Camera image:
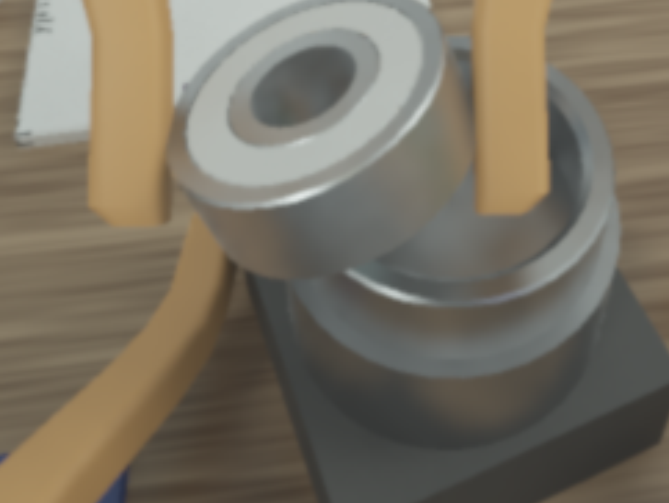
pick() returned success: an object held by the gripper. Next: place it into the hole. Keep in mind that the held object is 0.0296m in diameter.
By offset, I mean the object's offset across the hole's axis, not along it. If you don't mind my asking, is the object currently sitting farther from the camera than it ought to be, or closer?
closer
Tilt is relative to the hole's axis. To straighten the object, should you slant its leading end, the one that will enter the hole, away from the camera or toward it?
away
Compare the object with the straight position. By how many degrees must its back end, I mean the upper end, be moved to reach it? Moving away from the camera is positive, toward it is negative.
-8°
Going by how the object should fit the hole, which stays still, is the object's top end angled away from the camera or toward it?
The top end is angled 8 degrees away from the camera.
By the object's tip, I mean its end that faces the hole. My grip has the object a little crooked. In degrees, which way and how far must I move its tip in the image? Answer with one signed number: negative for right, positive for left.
20°
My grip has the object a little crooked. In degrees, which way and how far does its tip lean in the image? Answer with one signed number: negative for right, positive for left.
-20°
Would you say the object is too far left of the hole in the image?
Yes
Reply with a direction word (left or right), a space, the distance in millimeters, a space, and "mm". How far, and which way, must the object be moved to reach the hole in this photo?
right 12 mm
